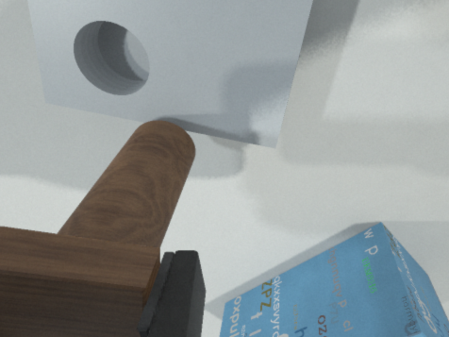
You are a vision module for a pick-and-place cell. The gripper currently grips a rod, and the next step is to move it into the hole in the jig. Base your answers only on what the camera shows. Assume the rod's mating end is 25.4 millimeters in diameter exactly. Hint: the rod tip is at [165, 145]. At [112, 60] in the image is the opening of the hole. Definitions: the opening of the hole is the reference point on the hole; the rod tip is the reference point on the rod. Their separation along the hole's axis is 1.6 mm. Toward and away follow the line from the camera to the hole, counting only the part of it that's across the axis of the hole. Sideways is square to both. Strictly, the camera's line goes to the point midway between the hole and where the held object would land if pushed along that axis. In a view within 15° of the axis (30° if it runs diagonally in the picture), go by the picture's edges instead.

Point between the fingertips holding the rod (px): [98, 272]
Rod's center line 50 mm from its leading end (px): [112, 241]
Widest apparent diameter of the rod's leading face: 55 px
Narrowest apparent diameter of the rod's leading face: 42 px
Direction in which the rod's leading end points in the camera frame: [0.00, -0.54, 0.84]
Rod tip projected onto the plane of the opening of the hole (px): [166, 143]
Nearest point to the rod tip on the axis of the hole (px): [109, 61]

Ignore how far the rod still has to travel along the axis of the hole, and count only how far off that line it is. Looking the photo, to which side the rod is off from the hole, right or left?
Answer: Right

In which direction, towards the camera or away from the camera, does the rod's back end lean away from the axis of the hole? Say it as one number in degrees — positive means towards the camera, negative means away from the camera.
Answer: 0

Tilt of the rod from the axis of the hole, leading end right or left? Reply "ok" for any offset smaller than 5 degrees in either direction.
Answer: ok

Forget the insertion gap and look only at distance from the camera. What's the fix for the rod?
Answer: Move it toward the camera.
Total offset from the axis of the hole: 36.9 mm
